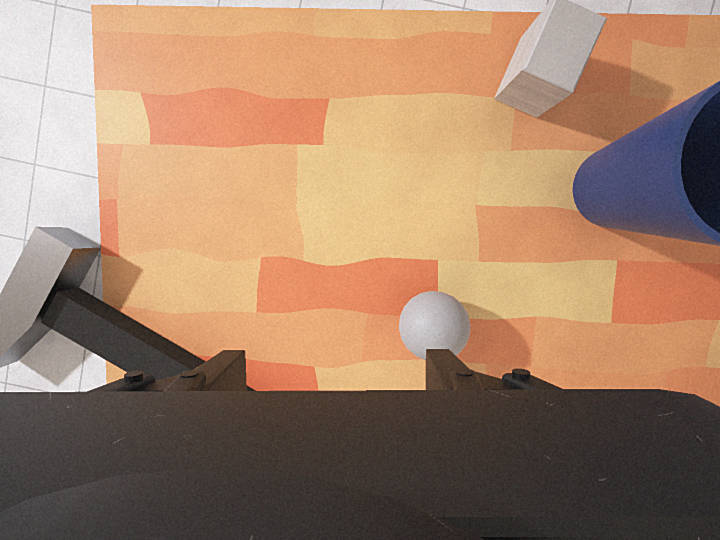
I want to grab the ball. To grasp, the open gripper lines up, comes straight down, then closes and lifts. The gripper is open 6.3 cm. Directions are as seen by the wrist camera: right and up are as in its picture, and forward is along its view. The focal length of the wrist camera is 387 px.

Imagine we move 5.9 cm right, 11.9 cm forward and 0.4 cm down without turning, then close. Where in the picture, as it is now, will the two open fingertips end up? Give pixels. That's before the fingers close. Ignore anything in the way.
[388, 331] and [483, 331]

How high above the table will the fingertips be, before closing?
1.8 cm

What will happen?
It's held firmly, and lifts cleanly.

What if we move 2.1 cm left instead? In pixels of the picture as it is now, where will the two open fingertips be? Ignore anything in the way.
[185, 375] and [364, 374]

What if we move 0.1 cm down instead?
[246, 377] and [425, 376]

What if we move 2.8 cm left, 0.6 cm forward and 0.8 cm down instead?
[173, 393] and [345, 392]

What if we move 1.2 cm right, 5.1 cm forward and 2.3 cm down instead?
[302, 394] and [433, 394]

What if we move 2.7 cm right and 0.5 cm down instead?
[323, 390] and [503, 389]

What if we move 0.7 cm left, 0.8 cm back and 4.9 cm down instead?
[217, 529] and [408, 528]

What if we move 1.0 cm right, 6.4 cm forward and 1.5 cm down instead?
[301, 369] and [423, 369]

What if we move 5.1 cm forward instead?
[276, 346] and [406, 345]
